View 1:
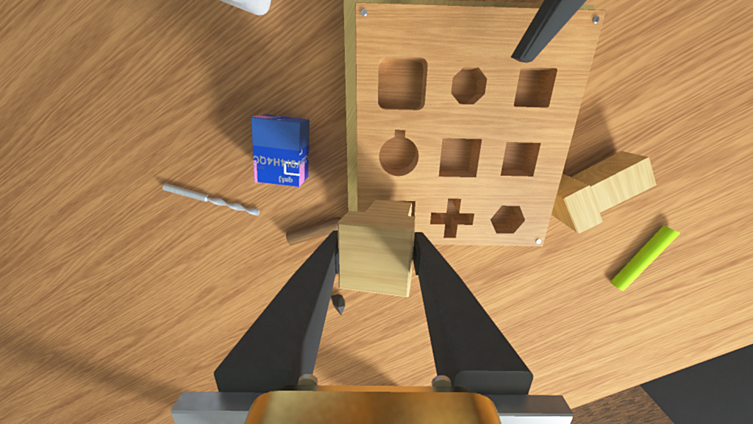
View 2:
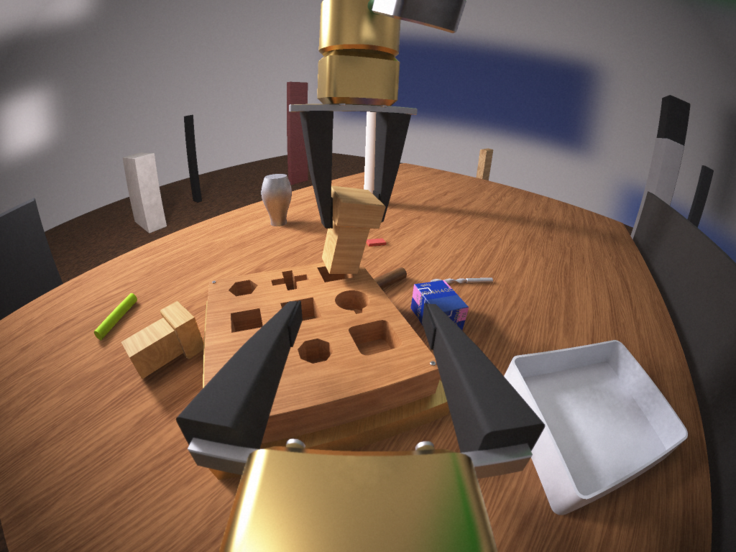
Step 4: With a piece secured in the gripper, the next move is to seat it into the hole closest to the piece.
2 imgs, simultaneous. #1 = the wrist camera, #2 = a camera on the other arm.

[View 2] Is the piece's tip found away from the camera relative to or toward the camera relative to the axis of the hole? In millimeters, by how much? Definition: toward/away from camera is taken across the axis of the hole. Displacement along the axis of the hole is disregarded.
toward, 2.0 mm
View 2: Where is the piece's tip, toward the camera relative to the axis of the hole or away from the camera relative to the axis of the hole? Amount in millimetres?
toward, 2.0 mm
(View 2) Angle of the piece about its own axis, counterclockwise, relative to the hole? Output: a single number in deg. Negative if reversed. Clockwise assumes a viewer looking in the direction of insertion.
0
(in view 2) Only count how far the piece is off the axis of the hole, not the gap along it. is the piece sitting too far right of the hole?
yes
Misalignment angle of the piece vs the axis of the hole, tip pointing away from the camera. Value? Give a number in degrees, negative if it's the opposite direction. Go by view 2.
+2
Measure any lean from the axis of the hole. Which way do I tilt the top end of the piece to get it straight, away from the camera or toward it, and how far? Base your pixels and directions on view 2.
Away from the camera, 2 degrees
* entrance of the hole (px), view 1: [396, 217]
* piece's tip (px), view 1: [392, 218]
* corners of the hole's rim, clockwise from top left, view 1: [378, 200], [415, 200], [413, 234], [377, 233]
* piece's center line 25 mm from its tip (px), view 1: [387, 229]
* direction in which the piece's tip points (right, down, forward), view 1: [0.17, -0.27, 0.95]
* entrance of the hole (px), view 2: [335, 272]
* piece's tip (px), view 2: [339, 265]
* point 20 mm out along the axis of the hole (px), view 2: [335, 254]
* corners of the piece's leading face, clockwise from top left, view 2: [321, 257], [348, 258], [357, 273], [329, 274]
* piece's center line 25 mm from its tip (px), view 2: [344, 243]
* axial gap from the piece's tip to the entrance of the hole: 8.5 mm
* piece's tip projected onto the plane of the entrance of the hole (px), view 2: [339, 273]
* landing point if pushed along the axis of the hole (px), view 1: [392, 214]
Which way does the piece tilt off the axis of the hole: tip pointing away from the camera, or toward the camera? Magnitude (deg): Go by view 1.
away, 7 deg
